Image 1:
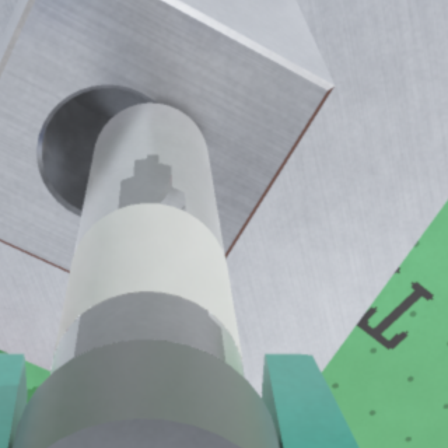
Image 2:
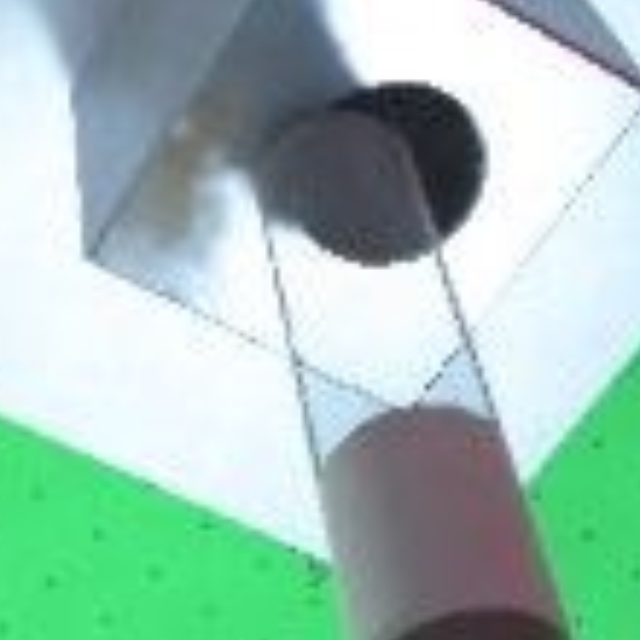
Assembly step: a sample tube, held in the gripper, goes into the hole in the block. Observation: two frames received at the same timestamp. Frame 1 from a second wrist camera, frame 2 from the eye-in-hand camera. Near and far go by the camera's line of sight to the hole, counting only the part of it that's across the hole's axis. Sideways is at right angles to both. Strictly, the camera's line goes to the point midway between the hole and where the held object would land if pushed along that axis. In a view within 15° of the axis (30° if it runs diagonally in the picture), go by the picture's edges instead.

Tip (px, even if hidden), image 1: [150, 159]
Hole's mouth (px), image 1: [108, 156]
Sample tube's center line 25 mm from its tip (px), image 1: [150, 211]
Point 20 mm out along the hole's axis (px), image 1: [105, 213]
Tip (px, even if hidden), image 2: [332, 179]
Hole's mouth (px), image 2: [389, 176]
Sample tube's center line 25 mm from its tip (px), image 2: [370, 317]
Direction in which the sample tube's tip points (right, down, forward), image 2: [-0.02, -0.71, 0.71]
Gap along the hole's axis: 1.1 mm
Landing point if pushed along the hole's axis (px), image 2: [331, 175]
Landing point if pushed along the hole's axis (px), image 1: [150, 156]
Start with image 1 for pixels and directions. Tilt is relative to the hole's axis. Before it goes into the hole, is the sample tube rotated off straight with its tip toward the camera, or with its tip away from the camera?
It's rotated with its tip away from the camera.
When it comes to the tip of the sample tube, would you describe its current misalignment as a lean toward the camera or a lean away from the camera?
Away
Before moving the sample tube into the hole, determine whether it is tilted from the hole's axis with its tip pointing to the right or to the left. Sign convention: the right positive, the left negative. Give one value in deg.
1
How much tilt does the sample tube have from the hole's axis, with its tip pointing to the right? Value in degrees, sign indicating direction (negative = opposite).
1
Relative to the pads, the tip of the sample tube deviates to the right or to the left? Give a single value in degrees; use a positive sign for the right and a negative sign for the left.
1
